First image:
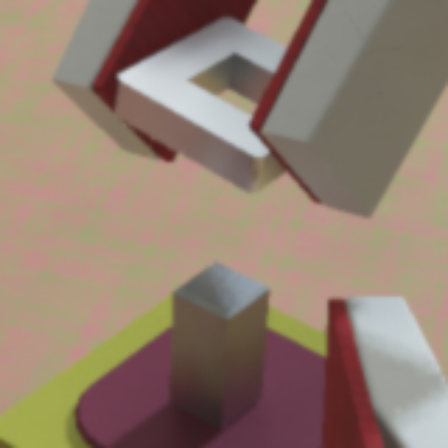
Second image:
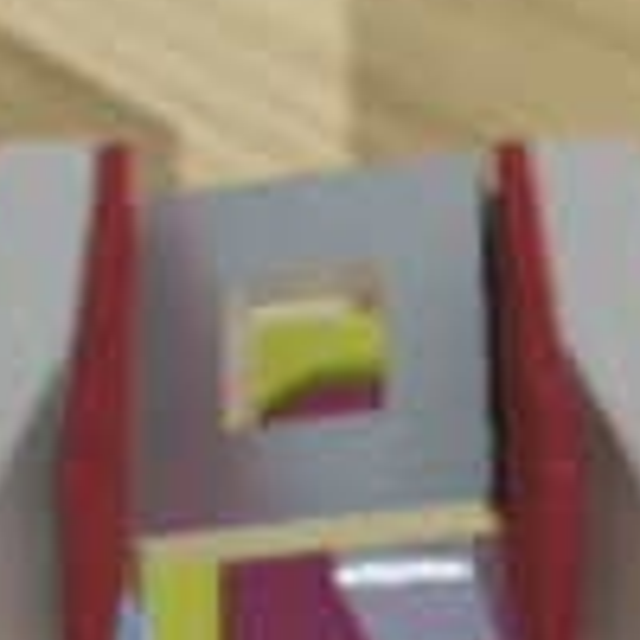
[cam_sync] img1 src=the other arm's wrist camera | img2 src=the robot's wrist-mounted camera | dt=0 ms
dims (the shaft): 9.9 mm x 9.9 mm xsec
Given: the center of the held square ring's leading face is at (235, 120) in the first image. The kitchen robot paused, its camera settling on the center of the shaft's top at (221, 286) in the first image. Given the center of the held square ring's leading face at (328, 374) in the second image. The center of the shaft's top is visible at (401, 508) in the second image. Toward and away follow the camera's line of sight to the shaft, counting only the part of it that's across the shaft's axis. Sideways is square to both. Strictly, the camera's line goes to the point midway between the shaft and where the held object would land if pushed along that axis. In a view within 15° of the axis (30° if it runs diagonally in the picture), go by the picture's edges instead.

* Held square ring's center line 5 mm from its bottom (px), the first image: (241, 88)
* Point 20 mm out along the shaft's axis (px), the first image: (228, 167)
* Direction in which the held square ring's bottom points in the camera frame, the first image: [-0.11, 0.78, 0.62]
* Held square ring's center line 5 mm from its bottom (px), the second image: (306, 347)
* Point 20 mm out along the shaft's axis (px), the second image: (359, 415)
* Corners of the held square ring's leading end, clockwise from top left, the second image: (159, 231), (495, 185), (513, 530), (155, 568)
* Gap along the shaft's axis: 2.77 cm
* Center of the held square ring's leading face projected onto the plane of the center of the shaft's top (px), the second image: (389, 507)
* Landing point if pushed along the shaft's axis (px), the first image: (226, 288)
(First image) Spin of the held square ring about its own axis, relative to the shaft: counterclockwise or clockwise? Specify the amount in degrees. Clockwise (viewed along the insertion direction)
0°
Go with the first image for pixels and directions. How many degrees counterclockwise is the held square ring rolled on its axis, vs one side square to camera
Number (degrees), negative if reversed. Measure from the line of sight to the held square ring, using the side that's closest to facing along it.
-32
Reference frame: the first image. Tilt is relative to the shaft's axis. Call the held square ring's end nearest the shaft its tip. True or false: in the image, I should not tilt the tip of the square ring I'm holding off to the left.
True
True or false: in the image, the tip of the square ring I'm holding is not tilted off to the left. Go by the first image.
False
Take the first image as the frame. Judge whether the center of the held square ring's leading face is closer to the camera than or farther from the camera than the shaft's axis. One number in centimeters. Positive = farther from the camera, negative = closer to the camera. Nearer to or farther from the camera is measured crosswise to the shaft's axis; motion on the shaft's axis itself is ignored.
-0.06
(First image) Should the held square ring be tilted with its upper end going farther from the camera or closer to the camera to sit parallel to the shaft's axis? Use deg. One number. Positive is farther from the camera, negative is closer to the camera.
4
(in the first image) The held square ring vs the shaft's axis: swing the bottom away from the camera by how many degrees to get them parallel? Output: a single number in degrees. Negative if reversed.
-4
